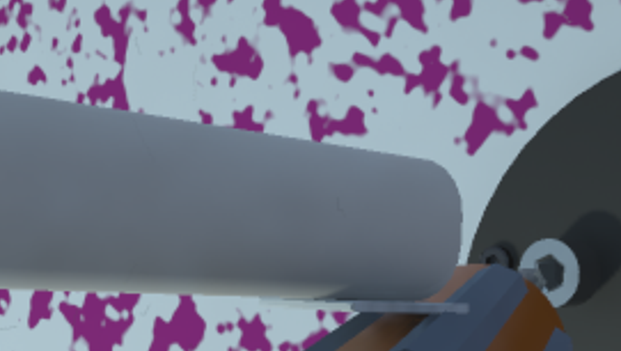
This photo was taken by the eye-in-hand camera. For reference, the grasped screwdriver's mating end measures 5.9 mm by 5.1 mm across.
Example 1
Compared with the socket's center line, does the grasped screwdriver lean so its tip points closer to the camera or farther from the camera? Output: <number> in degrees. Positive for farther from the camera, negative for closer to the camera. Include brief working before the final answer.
Tip at [530, 282]
50 mm back along its center line: [498, 324]
If it were straight, that would be at [356, 292]
The difference has a component of 119.3 px closer to the camera
At about 5.55 px/mm, that's 119.3 / 5.55 = 21.5 mm
Its tail end leans asin(21.5 / 50) = 25° that way, so its tip points farther from the camera
Final answer: 25

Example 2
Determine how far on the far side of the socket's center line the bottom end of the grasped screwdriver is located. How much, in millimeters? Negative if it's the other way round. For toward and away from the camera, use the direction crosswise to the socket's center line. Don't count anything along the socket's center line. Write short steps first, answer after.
Tip at [530, 282], socket at [548, 273]
Gap along the axis ≈ 9.9 mm
Pushed straight in, it lands at [558, 280]
Its miss has a component of 9.4 px closer to the camera
Scale that way ≈ 4.74 px/mm
Offset = 9.4 / 4.74 = 2.0 mm
Final answer: -2.0

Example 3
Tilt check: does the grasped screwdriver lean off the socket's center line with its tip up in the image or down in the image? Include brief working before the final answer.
Tip at [530, 282]
50 mm back along its center line: [498, 324]
If it were straight, that would be at [356, 292]
The difference has a component of 38.8 px down in the image
At about 6.81 px/mm, that's 38.8 / 6.81 = 5.7 mm
Its tail end leans asin(5.7 / 50) = 7° that way, so its tip points up in the image
Final answer: Up

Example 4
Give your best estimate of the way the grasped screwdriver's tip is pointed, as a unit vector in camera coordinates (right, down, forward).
[0.22, -0.17, 0.96]

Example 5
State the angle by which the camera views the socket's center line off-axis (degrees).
30 degrees
